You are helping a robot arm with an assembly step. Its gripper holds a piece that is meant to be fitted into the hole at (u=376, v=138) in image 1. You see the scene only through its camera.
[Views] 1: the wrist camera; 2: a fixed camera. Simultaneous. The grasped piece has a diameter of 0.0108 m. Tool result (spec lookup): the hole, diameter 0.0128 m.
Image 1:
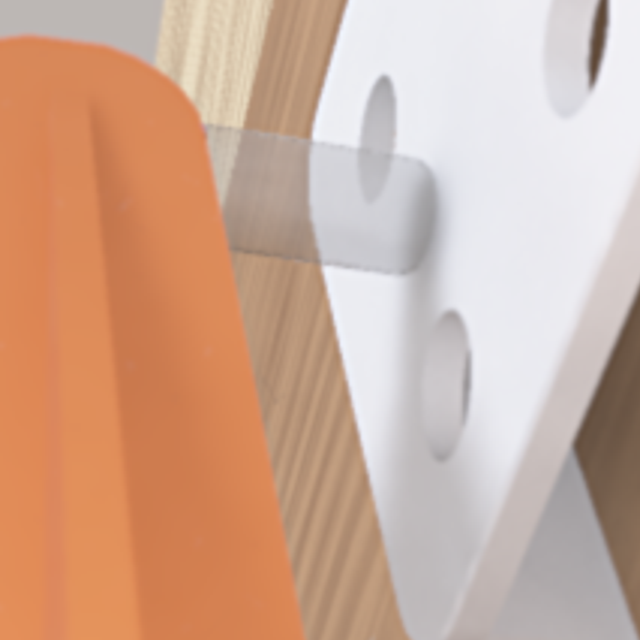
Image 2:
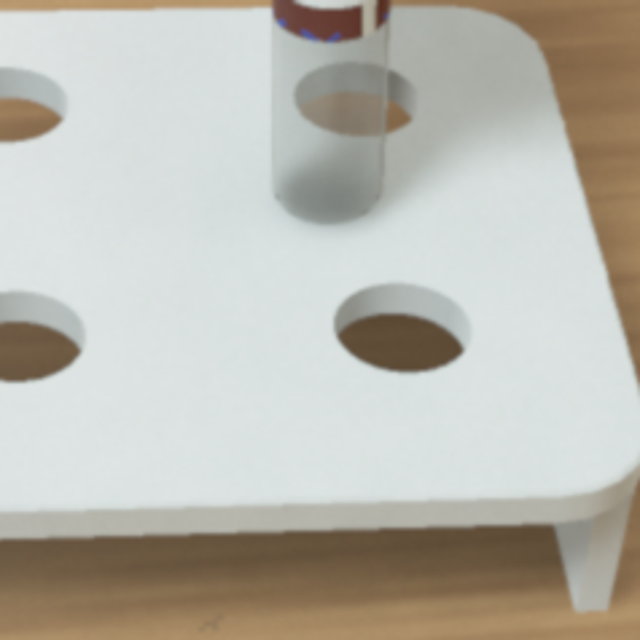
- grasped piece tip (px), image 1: (416, 218)
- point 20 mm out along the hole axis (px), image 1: (178, 116)
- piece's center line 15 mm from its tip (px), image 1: (256, 193)
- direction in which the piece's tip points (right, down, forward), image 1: [0.98, 0.15, 0.15]
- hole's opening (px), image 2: (402, 327)
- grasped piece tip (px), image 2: (327, 193)
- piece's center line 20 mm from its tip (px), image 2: (330, 17)
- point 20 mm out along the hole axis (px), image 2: (424, 150)
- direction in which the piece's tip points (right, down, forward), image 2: [0.03, 0.68, 0.74]
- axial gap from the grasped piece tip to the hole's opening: 0.8 mm
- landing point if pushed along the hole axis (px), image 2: (326, 200)
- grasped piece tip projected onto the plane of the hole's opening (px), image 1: (425, 219)

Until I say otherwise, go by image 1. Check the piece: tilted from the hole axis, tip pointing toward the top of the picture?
no

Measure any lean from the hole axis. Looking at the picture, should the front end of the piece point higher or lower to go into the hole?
higher

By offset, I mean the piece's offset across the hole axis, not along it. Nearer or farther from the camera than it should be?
nearer

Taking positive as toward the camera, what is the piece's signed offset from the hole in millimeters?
+18.4 mm

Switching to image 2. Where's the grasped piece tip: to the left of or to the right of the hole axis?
left

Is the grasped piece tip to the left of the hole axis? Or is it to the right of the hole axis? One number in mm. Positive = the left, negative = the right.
+8.4
